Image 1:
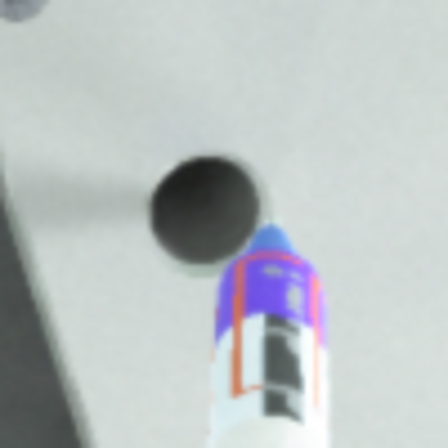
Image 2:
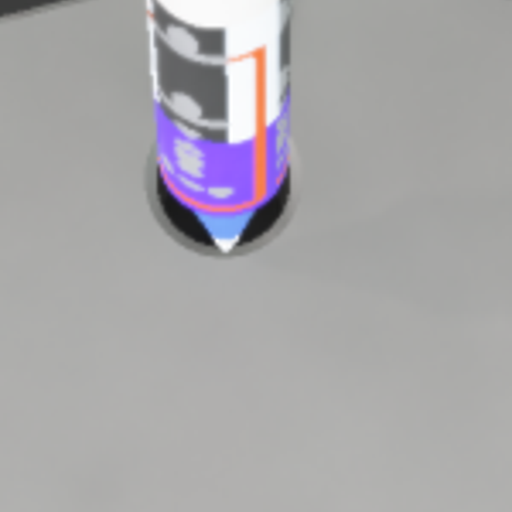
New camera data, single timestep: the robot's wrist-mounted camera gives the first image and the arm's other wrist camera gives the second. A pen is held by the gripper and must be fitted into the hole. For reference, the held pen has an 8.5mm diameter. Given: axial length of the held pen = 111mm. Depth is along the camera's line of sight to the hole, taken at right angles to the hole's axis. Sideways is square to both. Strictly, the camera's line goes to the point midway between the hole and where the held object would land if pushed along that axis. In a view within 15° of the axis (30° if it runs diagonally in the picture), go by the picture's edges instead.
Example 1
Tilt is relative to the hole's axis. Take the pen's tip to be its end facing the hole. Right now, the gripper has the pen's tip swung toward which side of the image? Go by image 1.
Right
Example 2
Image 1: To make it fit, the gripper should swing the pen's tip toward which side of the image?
Left
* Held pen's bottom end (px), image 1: [271, 219]
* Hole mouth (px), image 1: [206, 214]
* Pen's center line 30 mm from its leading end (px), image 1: [269, 378]
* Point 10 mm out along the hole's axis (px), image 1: [232, 260]
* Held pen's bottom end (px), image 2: [226, 244]
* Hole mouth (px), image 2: [223, 178]
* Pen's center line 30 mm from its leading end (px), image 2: [221, 65]
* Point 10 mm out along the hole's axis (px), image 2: [224, 156]
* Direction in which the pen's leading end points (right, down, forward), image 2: [0.03, 0.24, 0.97]
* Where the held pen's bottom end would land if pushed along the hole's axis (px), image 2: [225, 249]
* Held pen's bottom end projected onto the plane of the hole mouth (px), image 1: [264, 208]
